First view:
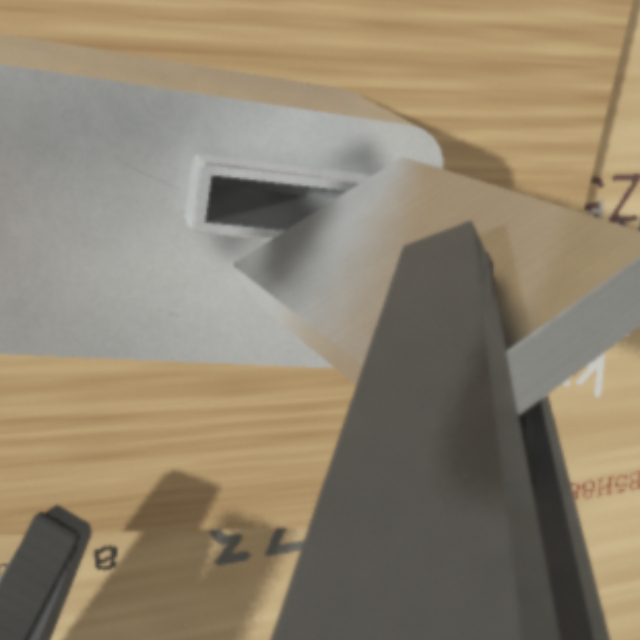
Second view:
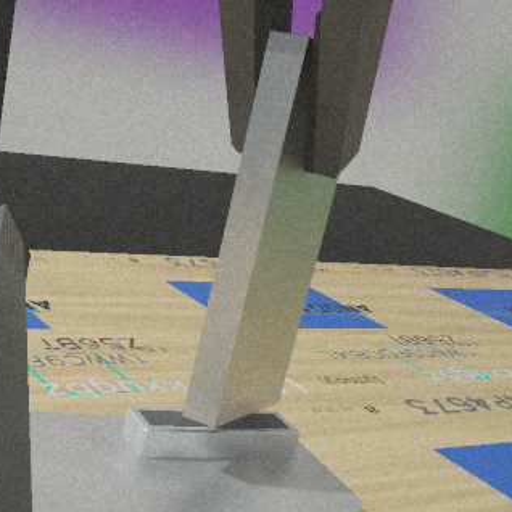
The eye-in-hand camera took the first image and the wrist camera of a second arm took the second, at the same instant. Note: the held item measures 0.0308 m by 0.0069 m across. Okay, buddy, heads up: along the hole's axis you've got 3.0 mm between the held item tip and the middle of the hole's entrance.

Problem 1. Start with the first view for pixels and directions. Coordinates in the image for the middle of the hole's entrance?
[310, 209]

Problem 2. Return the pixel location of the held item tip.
[329, 228]

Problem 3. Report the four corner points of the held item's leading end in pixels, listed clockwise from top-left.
[231, 264], [401, 156], [421, 194], [254, 302]

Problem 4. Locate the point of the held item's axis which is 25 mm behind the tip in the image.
[394, 262]

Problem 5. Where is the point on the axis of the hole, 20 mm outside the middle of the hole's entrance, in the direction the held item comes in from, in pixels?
[351, 247]

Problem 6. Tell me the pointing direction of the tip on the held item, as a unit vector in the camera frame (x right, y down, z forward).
[-0.46, -0.25, 0.85]

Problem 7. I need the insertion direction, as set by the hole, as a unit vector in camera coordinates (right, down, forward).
[-0.41, -0.34, 0.85]

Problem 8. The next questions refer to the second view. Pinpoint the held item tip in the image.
[233, 410]

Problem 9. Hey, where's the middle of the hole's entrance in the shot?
[215, 419]

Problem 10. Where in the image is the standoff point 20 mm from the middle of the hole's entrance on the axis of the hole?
[238, 325]

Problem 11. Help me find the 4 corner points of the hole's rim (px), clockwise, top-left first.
[137, 409], [274, 414], [290, 429], [150, 425]

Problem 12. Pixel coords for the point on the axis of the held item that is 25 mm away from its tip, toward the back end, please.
[263, 285]

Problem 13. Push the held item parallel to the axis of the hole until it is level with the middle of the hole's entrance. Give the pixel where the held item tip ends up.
[229, 423]

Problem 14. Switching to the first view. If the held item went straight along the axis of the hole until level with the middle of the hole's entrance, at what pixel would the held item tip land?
[323, 222]

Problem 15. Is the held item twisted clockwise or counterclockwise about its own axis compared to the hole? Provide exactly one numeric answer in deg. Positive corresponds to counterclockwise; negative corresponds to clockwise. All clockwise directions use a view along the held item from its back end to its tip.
+37

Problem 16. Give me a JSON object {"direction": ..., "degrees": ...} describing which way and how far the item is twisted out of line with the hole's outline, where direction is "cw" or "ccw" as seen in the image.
{"direction": "ccw", "degrees": 37}

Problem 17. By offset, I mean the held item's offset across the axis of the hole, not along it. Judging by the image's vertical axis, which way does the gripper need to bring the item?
Up

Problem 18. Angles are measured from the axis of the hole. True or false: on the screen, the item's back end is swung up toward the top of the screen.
True

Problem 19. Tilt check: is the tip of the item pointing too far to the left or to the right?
left

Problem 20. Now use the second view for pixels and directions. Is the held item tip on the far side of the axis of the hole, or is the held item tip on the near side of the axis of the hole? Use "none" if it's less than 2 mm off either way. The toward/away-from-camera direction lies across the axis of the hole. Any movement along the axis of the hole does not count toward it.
none

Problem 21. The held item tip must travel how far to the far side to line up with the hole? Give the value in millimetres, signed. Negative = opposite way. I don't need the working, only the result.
0

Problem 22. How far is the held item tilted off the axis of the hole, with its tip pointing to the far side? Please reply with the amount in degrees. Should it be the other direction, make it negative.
-6
